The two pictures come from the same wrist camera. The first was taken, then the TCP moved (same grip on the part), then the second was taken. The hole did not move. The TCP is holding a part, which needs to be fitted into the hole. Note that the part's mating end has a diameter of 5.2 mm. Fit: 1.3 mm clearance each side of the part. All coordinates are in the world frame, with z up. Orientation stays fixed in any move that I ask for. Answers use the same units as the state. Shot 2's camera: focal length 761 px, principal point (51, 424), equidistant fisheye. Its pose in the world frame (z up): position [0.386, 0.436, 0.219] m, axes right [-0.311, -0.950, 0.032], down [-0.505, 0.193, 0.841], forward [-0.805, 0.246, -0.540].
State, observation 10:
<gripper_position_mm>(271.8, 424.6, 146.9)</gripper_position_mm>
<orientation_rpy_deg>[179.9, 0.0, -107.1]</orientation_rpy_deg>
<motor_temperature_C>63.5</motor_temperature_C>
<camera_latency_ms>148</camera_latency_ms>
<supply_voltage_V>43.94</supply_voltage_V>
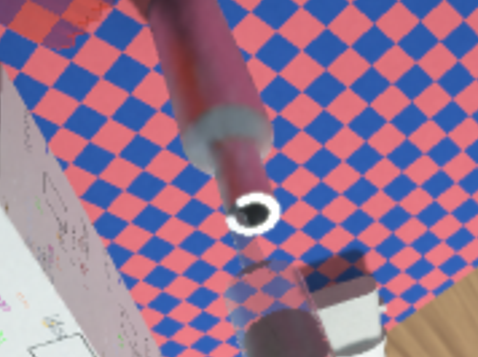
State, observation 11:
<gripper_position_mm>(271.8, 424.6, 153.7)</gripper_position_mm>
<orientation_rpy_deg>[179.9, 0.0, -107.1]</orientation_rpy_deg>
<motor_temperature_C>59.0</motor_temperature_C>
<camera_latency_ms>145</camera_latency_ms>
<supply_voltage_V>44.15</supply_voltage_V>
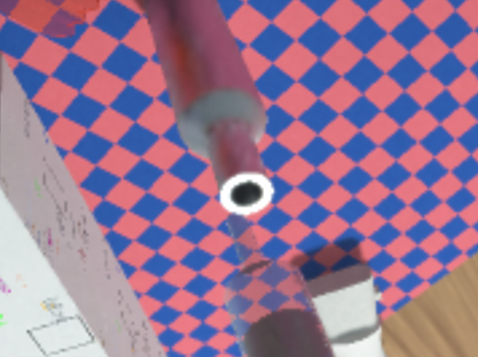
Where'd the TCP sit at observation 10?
(271.8, 424.6, 146.9)
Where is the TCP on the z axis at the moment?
153.7 mm
